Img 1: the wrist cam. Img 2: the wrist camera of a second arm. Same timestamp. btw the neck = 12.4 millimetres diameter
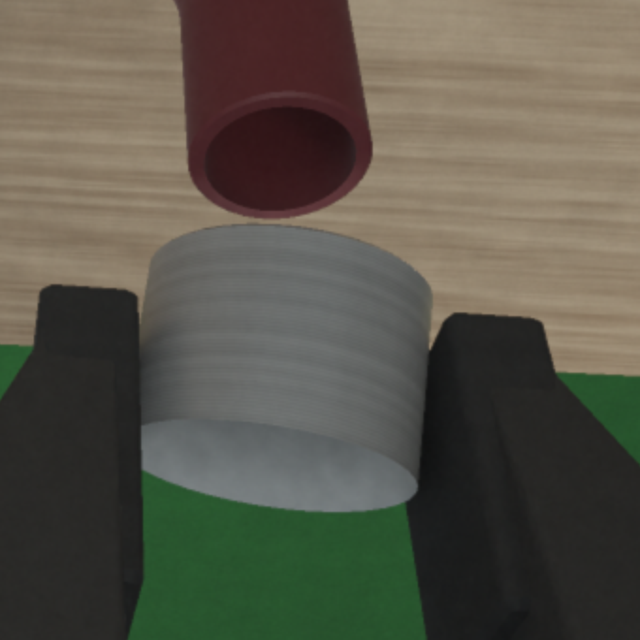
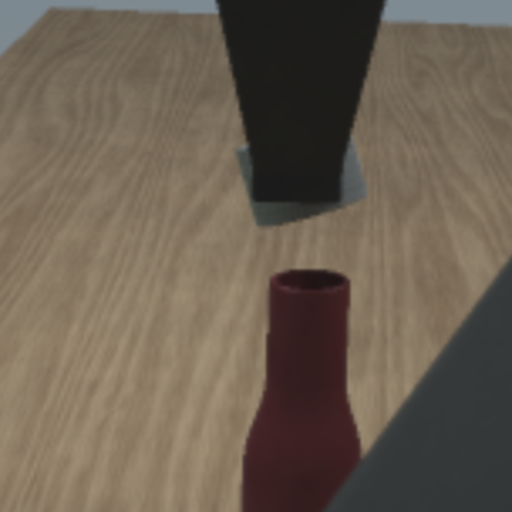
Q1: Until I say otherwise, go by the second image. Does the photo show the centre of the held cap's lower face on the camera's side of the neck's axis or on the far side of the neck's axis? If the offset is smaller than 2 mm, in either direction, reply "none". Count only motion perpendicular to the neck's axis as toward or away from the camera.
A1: none
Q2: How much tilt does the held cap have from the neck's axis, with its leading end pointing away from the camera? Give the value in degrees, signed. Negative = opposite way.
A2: -8.5
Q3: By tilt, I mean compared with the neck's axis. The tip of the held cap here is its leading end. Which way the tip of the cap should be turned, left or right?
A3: It should be turned to the left.
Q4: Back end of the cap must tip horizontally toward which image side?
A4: Right
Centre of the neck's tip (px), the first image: (279, 160)
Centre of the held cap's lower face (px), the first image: (288, 282)
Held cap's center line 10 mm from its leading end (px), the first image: (269, 433)
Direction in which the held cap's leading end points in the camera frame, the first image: [0.20, -0.90, 0.38]
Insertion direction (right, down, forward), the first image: [0.06, -0.76, 0.65]
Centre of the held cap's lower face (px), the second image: (312, 211)
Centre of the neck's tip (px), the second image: (310, 279)
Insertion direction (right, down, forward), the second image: [-0.07, 0.99, 0.15]
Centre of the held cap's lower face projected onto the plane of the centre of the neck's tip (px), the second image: (310, 279)
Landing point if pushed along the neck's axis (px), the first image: (274, 160)
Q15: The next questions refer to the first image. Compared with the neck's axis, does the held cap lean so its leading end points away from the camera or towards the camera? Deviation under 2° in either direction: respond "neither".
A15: Towards
